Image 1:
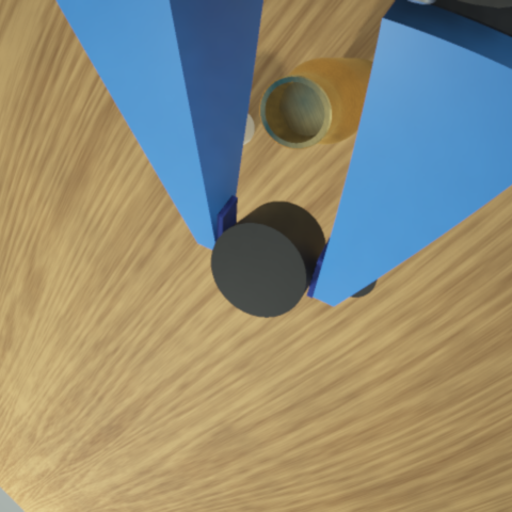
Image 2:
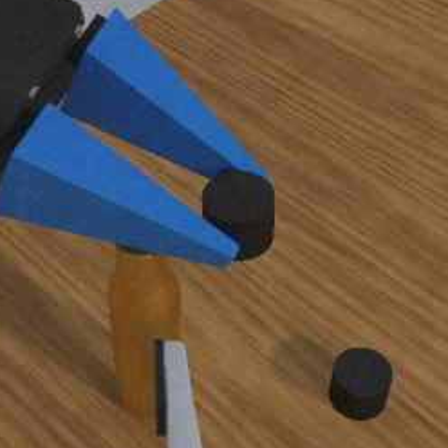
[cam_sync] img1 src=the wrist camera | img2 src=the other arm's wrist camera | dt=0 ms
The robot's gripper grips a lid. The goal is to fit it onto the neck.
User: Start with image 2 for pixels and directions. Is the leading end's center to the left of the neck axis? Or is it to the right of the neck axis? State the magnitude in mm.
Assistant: Right, 35.8 mm
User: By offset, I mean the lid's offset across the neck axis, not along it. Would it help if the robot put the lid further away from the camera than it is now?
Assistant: Yes
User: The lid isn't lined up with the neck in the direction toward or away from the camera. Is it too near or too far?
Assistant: Too near
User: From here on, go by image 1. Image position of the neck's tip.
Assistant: [294, 112]
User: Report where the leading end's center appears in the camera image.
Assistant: [283, 243]
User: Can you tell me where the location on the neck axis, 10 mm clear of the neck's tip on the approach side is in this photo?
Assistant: [281, 117]
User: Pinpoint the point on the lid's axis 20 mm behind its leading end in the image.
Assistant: [256, 272]
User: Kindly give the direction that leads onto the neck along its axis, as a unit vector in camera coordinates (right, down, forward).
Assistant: [0.46, -0.41, 0.79]
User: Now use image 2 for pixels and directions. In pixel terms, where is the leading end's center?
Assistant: [238, 234]
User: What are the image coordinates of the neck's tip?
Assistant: [140, 236]
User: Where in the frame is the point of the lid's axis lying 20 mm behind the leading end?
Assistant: [238, 196]
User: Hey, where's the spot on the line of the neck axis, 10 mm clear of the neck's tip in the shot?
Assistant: [139, 218]
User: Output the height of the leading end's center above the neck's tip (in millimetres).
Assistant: 5.5 mm
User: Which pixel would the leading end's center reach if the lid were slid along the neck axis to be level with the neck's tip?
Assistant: [238, 244]
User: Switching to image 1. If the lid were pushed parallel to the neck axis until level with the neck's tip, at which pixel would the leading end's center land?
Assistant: [289, 236]
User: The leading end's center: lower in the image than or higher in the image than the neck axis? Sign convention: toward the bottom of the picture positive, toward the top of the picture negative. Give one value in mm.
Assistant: 36.0
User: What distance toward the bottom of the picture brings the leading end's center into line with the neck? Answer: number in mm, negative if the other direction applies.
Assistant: -36.0
